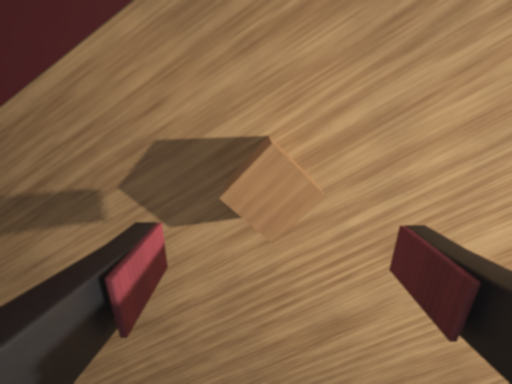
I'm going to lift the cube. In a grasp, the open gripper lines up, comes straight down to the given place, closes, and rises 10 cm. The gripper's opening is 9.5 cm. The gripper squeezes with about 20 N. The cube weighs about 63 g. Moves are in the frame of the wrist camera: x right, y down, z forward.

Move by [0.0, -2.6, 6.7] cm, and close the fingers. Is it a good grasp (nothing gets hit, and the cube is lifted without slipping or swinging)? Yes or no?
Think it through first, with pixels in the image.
Open fingertips: [203, 186] and [336, 187]
Their height above the table: 2.6 cm
Way in: clear.
The fingers overlap it by 2.1 cm from their tips.
Width at the pads: 6.5 cm
Once gripped, the pads press on it head-on.
Weight: about 63 g
Center of mass: [270, 185], 0.0 cm horizontally from the middle of where it's gripped
The pads can hold that.
Answer: Yes
